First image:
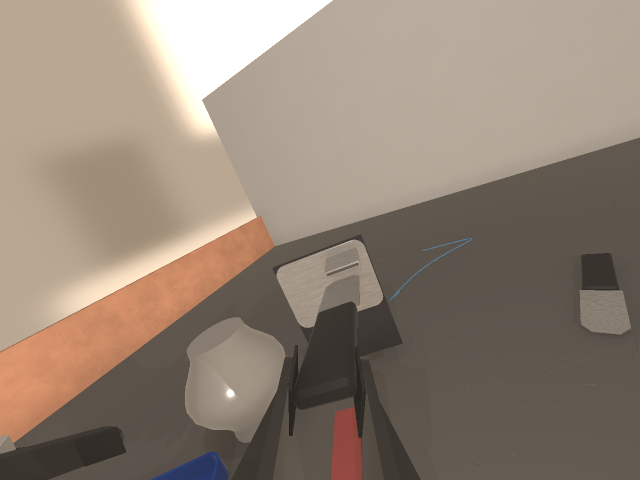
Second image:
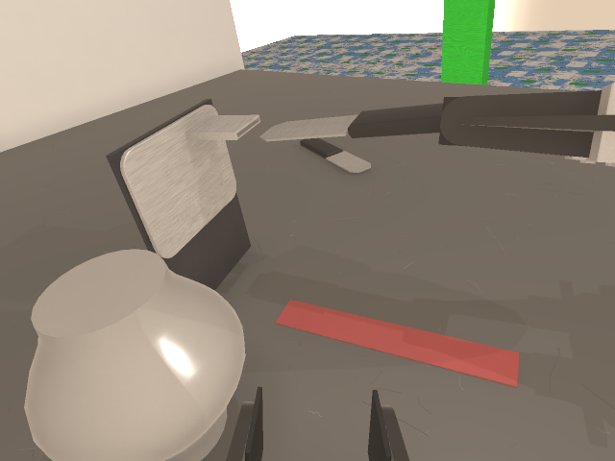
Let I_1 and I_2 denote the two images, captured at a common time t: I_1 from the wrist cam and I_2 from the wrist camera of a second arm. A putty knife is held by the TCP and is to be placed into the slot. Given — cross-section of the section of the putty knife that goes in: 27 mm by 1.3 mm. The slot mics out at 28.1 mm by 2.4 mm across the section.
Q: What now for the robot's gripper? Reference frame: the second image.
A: Tilt the putty knife's tail end 4° toward the bottom of the picture and 5° to the far side, pivoting on its tip. Shift the putty knife 3.0 mm toward the top of the picture. Then slide it straight in.
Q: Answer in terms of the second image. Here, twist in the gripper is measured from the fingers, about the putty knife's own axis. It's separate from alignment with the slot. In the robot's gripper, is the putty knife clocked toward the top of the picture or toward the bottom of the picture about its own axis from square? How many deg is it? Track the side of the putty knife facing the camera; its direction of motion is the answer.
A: 25° down
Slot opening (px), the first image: (342, 269)
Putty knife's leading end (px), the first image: (343, 278)
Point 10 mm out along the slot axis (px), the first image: (342, 274)
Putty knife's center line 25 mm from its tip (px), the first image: (341, 290)
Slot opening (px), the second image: (248, 127)
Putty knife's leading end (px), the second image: (266, 132)
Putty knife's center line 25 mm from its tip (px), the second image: (301, 129)
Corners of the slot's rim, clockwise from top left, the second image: (236, 133), (258, 117), (259, 120), (237, 137)
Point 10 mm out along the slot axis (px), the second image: (262, 127)
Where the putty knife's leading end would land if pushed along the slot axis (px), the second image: (249, 132)
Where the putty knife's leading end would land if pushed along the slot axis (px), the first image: (342, 272)
